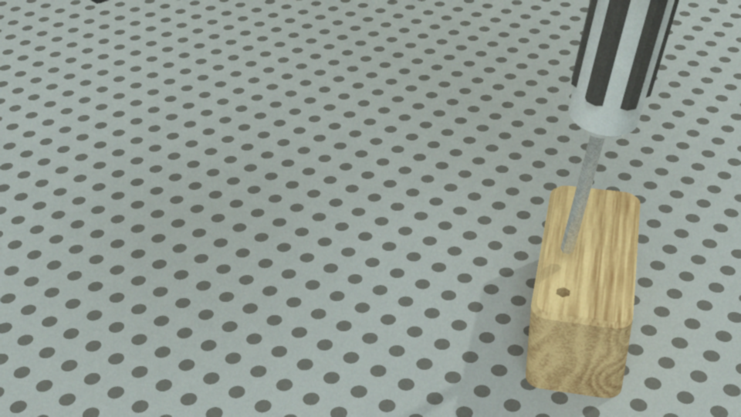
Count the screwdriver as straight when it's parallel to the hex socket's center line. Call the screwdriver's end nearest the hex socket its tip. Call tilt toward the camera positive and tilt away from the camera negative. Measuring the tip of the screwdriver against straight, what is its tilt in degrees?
-2.4°
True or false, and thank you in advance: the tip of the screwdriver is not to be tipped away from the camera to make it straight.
True
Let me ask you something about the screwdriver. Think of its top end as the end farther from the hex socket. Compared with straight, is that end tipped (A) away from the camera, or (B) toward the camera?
B
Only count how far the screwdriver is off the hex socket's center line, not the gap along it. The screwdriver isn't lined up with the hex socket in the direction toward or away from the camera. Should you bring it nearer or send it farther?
Nearer
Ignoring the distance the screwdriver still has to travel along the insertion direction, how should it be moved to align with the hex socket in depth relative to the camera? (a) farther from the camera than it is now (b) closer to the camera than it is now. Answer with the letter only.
b
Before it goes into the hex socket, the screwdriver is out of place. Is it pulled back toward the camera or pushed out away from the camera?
Pushed out
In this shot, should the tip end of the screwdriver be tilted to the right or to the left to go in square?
It should be tilted to the right.
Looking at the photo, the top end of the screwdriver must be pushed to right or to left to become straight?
left
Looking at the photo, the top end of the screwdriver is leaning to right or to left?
right
